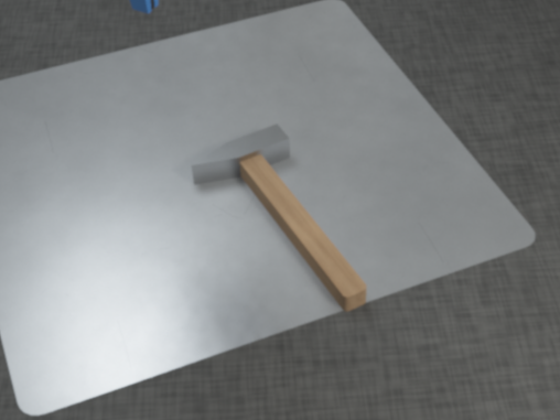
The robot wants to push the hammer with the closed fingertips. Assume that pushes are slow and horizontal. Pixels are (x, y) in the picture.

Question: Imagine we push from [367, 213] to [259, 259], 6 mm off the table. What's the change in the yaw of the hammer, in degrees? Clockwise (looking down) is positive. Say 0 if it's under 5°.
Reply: 32
